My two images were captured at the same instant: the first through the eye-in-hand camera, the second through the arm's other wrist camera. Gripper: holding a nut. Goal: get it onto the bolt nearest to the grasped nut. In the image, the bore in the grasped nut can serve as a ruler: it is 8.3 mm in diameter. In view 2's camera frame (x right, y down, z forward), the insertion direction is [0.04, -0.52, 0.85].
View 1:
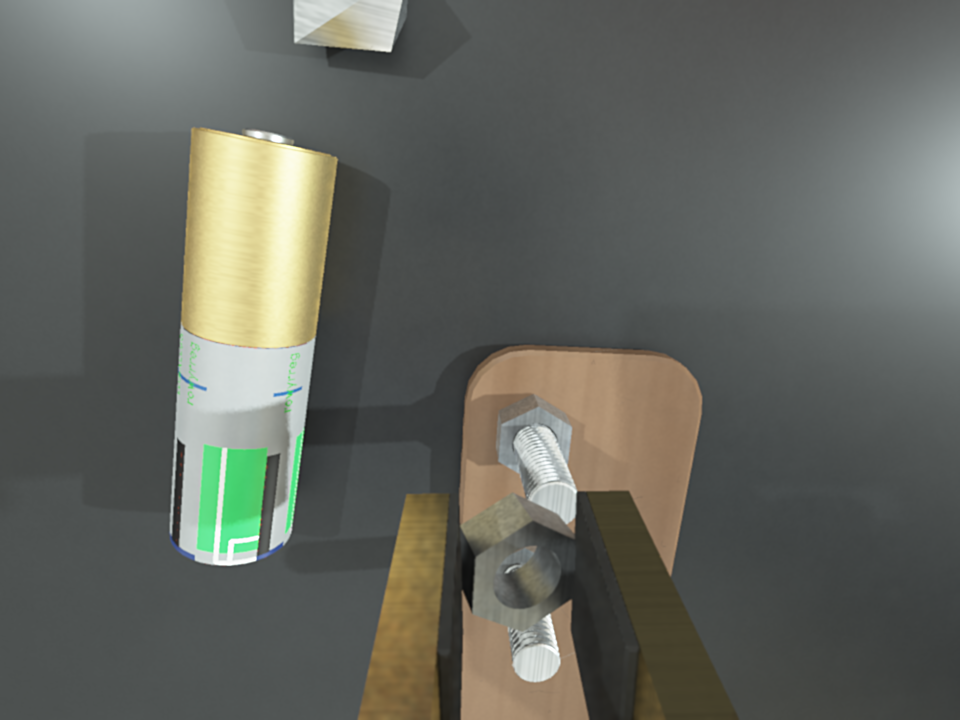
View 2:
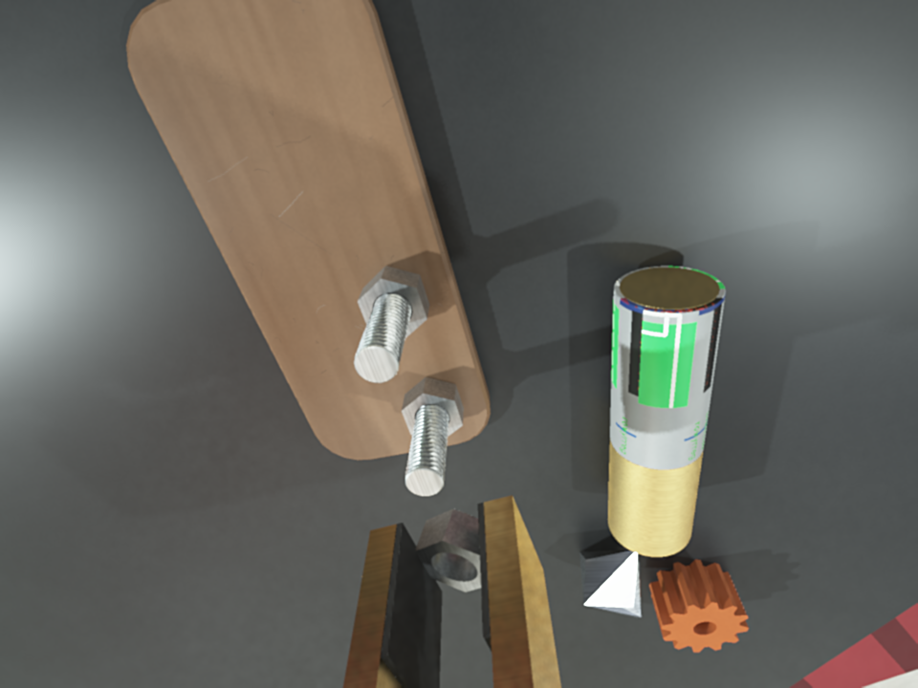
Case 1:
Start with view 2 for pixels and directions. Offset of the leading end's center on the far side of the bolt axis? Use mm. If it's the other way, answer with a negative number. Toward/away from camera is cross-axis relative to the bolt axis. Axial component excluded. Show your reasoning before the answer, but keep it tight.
View 2: leading end at [464, 534], bolt at [424, 483]
View 1: leading end at [507, 544], bolt at [554, 505]
Let g be the gap along the axis, d the offset away from view 2's camera, and s the offset to the right in view 2
s ≈ 8.5 mm
In view 2 it looks 8.1 mm out along the axis: 0.72 g + 0.7 d - 0.04 s = 8.1
In view 1 it looks 2.8 mm out along the axis: 0.55 g - 0.64 d - 0.54 s = 2.8
Solving: g = 12.5 mm, d = -0.8 mm
Final answer: -0.8
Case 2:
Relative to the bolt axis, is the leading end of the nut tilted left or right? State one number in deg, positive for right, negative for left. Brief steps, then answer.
Leading end at [464, 534]
10 mm back along its center line: [449, 584]
If it were straight, that would be at [462, 583]
The difference has a component of 13.4 px left
At about 5.98 px/mm, that's 13.4 / 5.98 = 2.2 mm
Its rear end leans asin(2.2 / 10) = 13° that way, so its leading end points right
Final answer: +13
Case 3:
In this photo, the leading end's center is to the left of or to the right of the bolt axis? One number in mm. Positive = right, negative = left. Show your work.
Leading end at [464, 534], bolt at [424, 483]
Gap along the axis ≈ 12.5 mm
Pushed straight on, it lands at [466, 483]
Its miss has a component of 42.4 px right
Scale that way ≈ 4.97 px/mm
Offset = 42.4 / 4.97 = 8.5 mm
Final answer: +8.5
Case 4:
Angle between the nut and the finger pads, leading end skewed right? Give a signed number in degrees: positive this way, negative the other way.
+17
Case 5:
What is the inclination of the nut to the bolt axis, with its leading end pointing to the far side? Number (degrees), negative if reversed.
-7
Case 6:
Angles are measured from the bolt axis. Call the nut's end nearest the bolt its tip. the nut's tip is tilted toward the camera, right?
yes
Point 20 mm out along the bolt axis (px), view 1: [584, 600]
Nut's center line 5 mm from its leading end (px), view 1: [521, 568]
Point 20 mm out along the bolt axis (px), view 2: [413, 569]
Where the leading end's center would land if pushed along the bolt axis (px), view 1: [499, 492]
